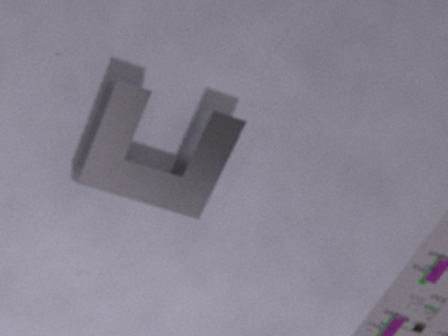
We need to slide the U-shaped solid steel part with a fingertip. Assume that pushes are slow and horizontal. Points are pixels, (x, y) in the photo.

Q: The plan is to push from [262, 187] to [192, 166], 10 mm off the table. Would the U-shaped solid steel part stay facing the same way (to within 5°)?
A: Yes.
